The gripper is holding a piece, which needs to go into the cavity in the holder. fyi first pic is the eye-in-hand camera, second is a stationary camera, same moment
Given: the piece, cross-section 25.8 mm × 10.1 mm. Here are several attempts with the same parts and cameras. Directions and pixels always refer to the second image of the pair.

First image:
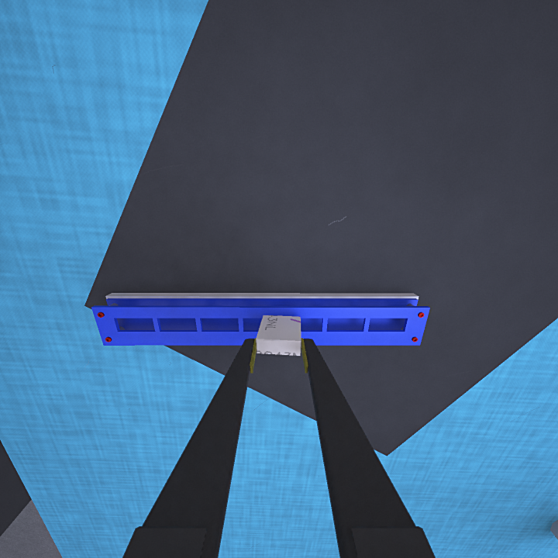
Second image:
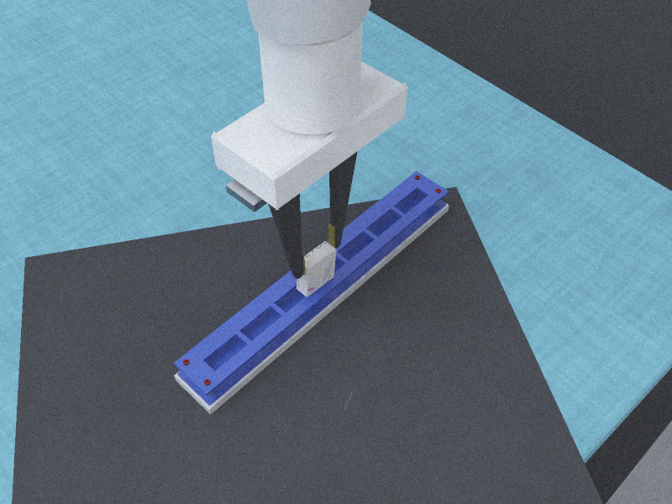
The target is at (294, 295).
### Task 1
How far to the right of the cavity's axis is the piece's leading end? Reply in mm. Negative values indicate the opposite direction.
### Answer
14

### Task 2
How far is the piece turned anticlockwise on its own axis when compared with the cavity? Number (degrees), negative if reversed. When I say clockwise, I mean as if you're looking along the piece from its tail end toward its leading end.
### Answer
0.3

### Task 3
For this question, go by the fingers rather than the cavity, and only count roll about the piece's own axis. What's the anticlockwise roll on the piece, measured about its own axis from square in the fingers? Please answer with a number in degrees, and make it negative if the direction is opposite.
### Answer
0.0
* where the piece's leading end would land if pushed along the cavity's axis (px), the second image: (315, 284)

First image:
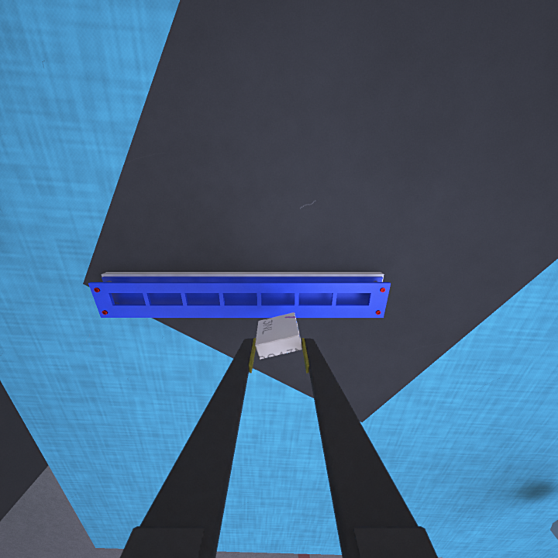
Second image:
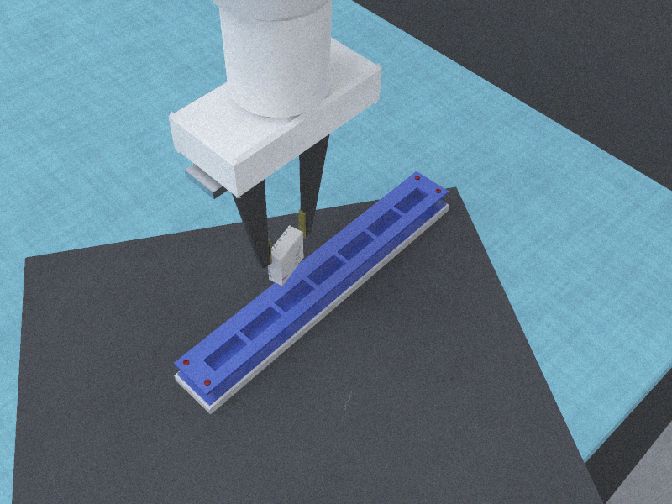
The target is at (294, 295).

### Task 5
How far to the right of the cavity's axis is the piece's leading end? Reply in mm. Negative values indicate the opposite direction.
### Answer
-4

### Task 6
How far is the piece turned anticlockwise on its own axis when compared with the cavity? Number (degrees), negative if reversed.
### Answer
14.3

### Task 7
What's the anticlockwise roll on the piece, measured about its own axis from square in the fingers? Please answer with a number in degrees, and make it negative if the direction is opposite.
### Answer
14.4
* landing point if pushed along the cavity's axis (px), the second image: (288, 290)

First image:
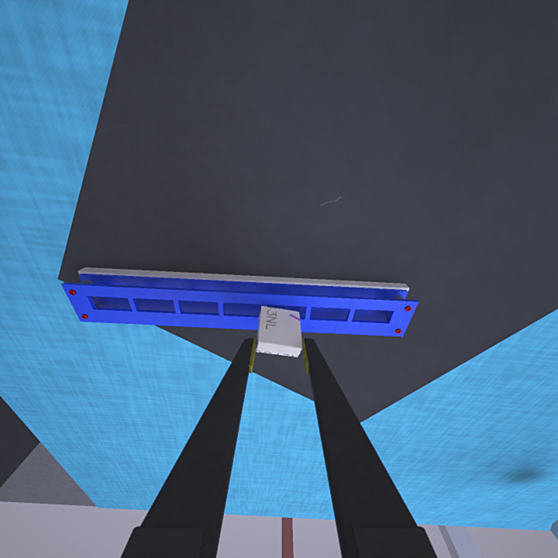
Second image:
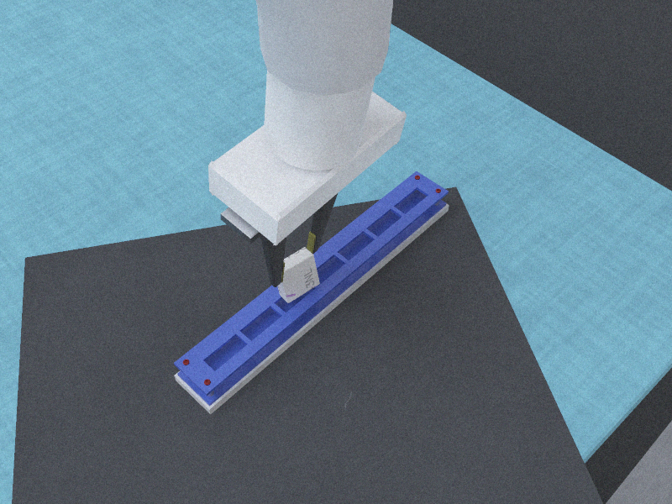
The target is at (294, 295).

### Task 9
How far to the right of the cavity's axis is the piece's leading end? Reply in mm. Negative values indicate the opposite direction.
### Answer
4

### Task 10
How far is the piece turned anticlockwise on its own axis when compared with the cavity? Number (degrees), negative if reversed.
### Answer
-9.8

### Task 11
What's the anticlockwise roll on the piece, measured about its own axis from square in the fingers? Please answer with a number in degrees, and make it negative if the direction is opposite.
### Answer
-12.8
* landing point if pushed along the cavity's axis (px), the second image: (300, 291)

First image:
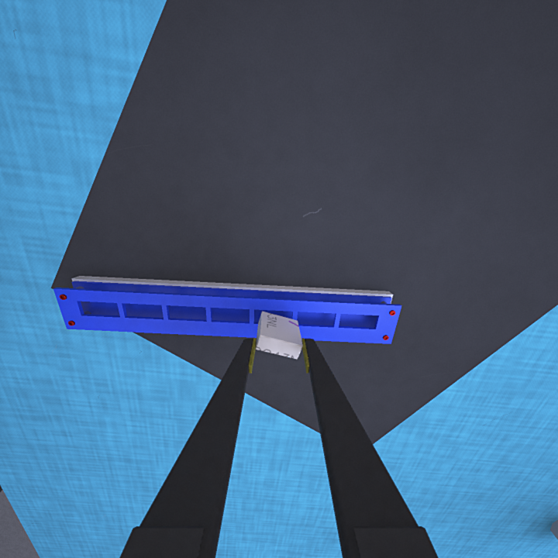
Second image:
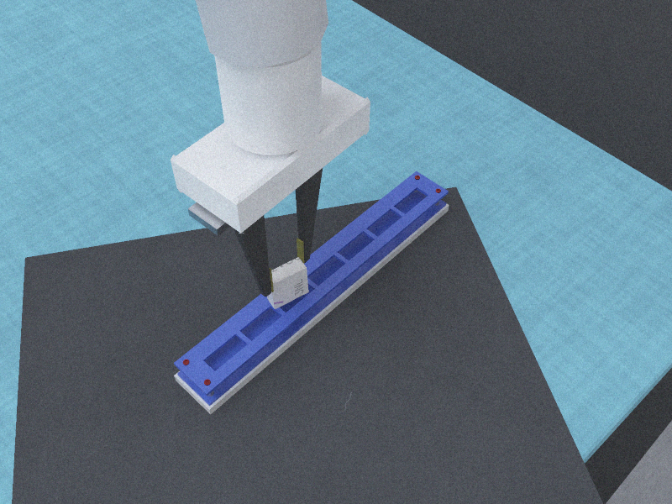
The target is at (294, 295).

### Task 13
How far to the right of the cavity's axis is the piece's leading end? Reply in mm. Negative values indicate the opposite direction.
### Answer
-4

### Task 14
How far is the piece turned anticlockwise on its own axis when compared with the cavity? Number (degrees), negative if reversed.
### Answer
-14.7

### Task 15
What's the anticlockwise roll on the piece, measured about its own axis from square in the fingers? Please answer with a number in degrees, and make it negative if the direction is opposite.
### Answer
-17.8
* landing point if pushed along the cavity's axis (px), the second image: (288, 296)
